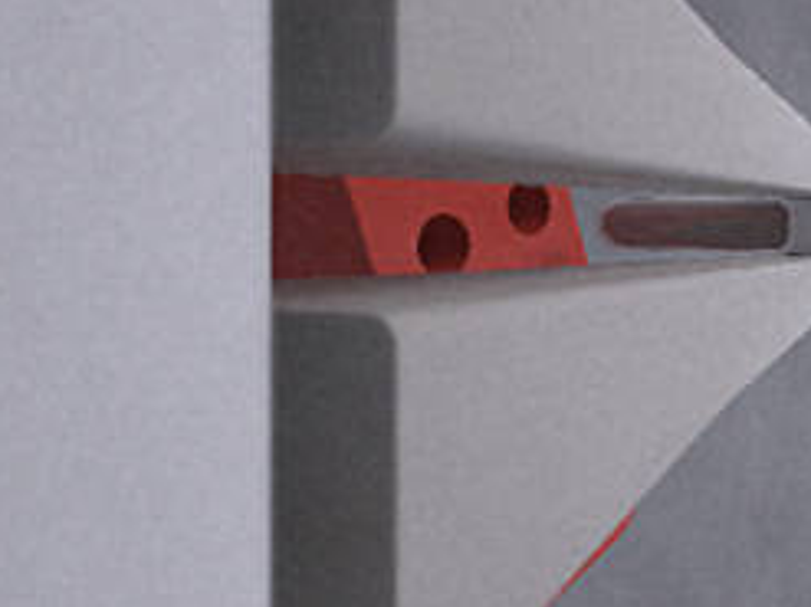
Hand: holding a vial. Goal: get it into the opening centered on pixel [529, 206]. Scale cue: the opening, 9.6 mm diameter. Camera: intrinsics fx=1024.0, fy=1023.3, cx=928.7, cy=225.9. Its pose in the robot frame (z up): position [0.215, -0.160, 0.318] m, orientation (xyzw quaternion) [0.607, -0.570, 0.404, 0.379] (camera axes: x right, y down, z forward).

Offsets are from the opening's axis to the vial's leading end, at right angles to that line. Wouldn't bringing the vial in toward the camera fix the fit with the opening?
Yes

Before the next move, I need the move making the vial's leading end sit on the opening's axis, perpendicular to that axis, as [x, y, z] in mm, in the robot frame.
[2.5, 6.3, 0.0]

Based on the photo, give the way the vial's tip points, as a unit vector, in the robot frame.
[0.01, 0.00, -1.00]

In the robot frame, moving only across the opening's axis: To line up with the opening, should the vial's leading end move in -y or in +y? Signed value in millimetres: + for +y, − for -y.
6.3

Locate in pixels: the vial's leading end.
[603, 224]

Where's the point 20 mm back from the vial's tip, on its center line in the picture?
[706, 225]

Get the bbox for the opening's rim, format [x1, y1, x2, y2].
[506, 177, 550, 235]

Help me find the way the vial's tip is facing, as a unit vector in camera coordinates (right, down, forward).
[-0.92, -0.01, 0.39]

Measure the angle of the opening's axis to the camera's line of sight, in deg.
46

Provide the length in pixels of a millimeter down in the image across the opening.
6.2

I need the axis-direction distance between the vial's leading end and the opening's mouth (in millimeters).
9.8

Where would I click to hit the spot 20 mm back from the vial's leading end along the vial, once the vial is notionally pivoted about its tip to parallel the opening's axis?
[706, 224]

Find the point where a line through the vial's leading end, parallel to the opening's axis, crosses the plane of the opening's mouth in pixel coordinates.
[556, 224]
